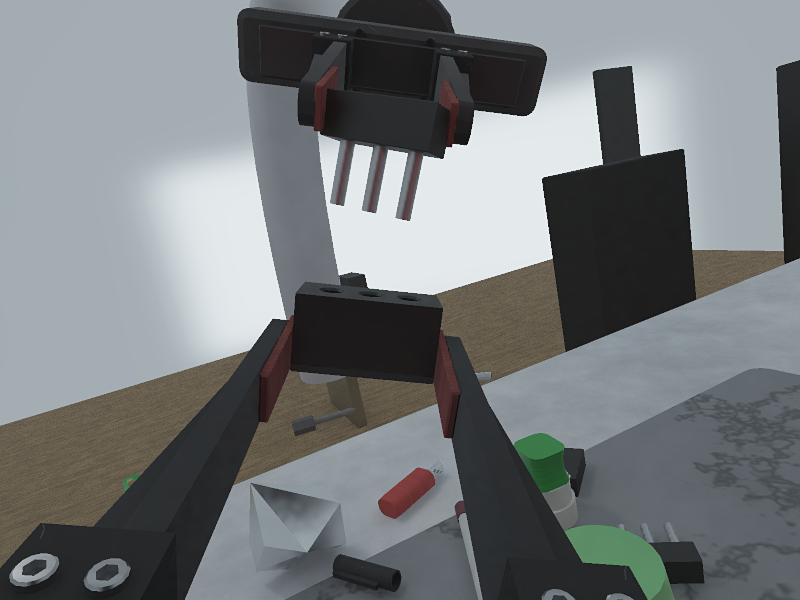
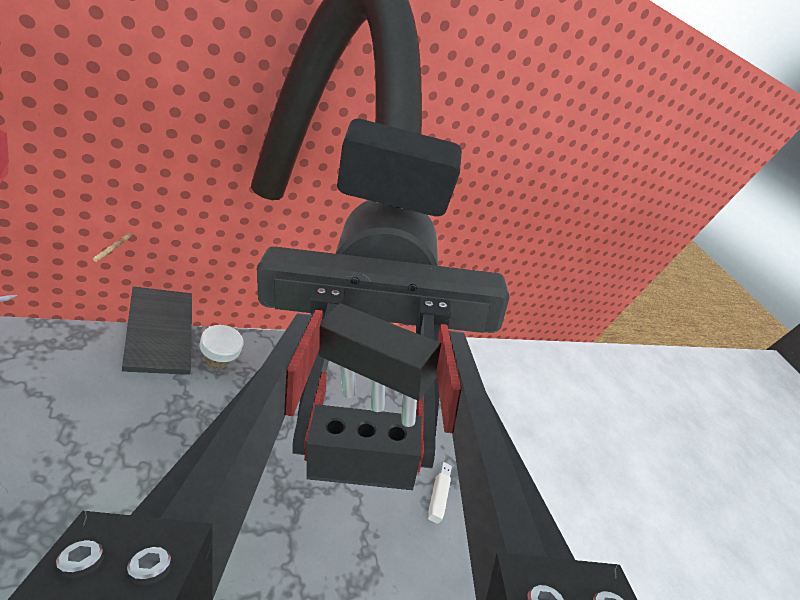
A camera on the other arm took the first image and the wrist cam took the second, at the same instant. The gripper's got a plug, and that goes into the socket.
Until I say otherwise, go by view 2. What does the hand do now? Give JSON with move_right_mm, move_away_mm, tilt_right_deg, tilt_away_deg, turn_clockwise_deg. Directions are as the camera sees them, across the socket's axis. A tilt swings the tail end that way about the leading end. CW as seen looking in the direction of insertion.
{"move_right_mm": -3.2, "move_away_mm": 8.9, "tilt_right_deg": 5, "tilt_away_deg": 0, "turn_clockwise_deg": -27}
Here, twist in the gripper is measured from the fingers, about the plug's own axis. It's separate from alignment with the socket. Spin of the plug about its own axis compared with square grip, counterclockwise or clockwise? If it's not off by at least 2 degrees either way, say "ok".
Clockwise
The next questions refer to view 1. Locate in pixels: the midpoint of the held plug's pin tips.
(368, 211)
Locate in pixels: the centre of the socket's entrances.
(370, 294)
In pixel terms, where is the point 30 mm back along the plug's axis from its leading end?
(387, 113)
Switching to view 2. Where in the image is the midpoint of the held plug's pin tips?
(377, 406)
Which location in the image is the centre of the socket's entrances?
(366, 429)
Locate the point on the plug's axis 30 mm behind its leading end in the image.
(377, 342)
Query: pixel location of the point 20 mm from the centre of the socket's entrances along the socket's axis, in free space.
(370, 394)
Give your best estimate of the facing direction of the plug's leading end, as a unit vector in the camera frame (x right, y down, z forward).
[-0.02, 0.78, 0.62]
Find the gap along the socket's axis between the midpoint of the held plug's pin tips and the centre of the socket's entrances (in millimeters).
24.5 mm
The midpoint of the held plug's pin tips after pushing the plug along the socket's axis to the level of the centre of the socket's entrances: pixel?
(372, 449)
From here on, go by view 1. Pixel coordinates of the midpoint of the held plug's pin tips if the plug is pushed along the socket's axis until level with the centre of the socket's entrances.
(361, 287)
